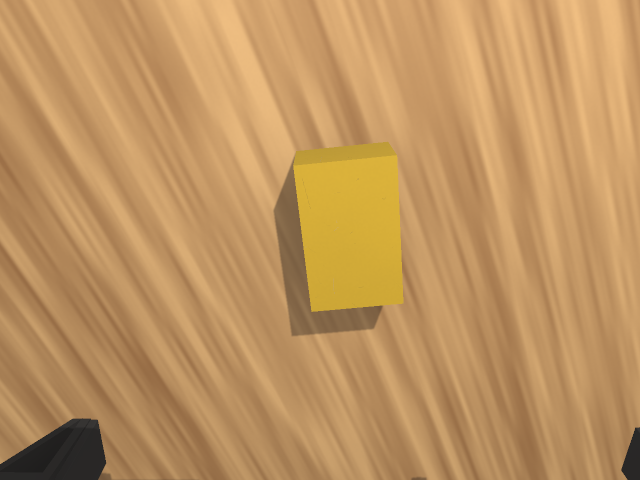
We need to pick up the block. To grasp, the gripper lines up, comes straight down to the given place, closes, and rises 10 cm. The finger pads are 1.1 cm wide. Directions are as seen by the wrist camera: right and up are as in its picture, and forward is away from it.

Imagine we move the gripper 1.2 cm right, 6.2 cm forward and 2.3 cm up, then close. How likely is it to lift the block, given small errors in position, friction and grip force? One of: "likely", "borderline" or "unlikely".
borderline

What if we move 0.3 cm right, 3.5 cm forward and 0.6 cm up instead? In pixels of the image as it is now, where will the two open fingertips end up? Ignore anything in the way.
[174, 360] and [553, 366]

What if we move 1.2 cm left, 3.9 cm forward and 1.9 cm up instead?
[124, 308] and [492, 314]

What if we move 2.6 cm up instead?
[103, 302] and [627, 310]

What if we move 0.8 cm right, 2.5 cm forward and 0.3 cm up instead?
[183, 385] and [595, 391]

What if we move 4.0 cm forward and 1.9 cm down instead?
[169, 449] and [533, 454]

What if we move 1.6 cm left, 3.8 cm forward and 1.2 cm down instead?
[107, 426] and [479, 431]
